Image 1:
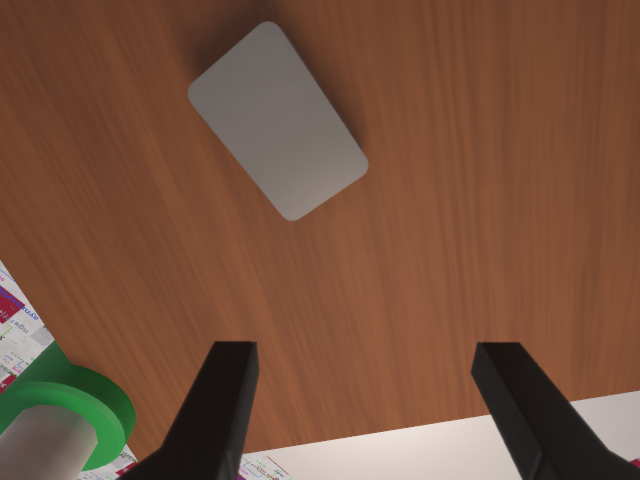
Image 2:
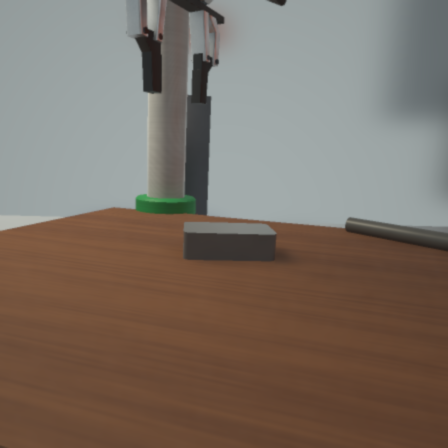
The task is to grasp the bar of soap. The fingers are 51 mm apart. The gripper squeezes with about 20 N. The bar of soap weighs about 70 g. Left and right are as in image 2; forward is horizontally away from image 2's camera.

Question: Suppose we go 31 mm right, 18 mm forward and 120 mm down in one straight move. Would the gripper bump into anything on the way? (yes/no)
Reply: yes
